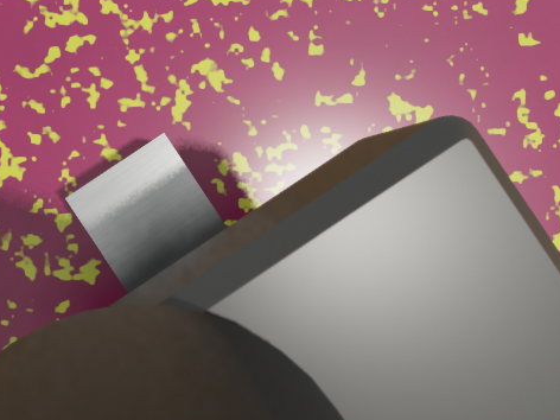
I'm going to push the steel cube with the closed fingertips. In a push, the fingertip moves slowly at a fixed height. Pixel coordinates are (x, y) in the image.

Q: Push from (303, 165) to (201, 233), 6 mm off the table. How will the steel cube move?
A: It slides, and turns clockwise by about 35° (seen from above).
